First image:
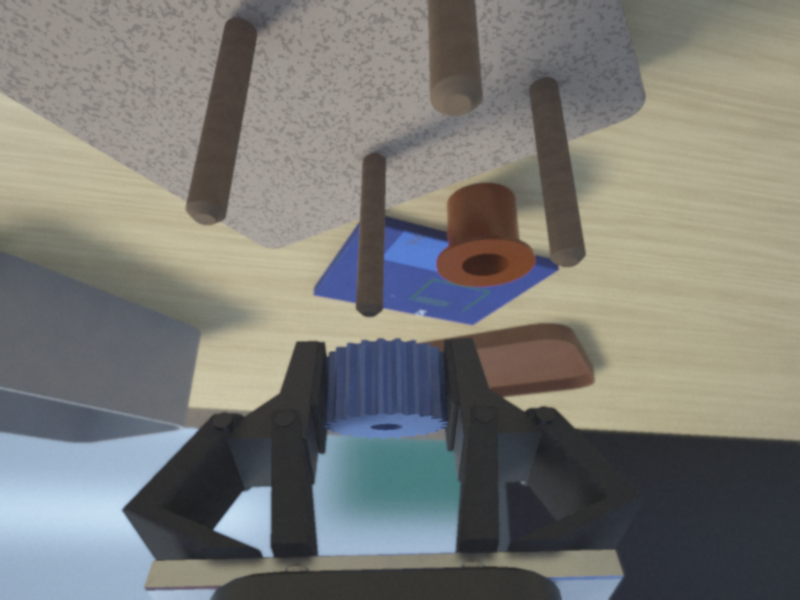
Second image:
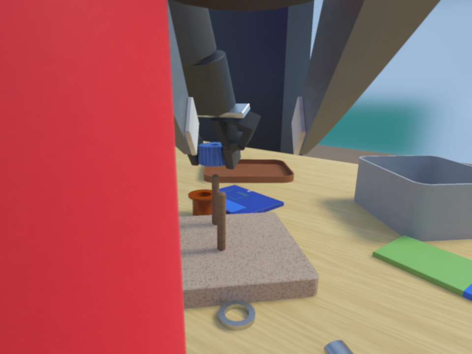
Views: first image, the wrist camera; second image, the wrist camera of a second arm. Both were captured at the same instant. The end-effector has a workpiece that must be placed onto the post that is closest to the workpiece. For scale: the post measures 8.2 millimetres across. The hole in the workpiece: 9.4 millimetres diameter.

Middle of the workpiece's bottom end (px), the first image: (385, 358)
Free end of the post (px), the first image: (369, 314)
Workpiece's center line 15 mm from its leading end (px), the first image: (386, 408)
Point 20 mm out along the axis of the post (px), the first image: (367, 380)
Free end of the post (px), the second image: (215, 174)
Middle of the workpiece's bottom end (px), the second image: (214, 162)
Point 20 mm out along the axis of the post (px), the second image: (215, 156)
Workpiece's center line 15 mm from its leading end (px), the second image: (214, 149)
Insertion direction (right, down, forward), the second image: [-0.02, 0.96, 0.28]
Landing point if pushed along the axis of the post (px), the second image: (215, 172)
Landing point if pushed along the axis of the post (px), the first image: (386, 325)
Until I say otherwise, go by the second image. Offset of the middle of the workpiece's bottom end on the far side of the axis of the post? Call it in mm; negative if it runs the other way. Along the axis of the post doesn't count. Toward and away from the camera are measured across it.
9.6
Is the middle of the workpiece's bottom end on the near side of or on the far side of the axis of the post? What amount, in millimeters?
9.6 mm to the far side
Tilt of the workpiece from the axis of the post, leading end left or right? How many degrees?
1 degree right
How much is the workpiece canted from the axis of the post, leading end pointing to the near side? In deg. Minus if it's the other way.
1
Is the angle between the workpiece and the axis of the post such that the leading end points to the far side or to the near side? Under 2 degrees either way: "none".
none
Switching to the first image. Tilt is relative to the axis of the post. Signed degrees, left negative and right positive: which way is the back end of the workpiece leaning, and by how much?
+2°
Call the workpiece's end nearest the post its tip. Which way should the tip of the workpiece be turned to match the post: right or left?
Right
